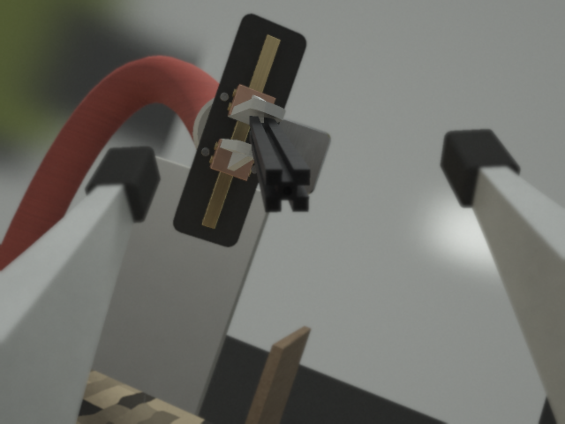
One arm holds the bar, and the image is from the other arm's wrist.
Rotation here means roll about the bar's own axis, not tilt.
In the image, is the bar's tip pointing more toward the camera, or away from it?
toward
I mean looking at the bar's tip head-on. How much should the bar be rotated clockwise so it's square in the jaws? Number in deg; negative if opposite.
20
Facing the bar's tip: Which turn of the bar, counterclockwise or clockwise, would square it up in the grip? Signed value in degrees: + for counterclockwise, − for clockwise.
-20
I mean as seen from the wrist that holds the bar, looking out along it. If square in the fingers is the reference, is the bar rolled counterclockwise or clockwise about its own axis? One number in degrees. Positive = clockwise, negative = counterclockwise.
20
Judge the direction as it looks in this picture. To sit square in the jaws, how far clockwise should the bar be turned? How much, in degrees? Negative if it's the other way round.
20
